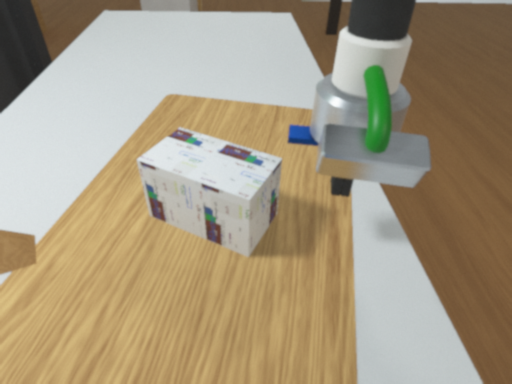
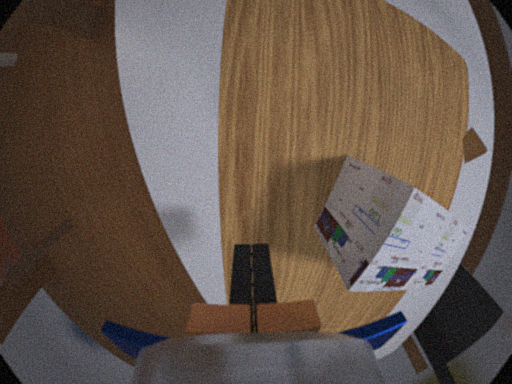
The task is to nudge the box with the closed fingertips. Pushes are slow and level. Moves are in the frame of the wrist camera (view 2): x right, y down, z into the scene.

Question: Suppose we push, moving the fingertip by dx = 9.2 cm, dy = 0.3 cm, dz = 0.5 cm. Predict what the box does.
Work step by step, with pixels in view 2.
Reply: The push goes from (251, 258) to (387, 249).
In view 2, it goes mostly right.
The center of mass is at (400, 229). Projected to the push's height, it's at (417, 245).
The push's line passes through the center of mass.
Pushing right, through the center of mass, slides it with almost no turn.
Answer: It slides along with almost no turn.
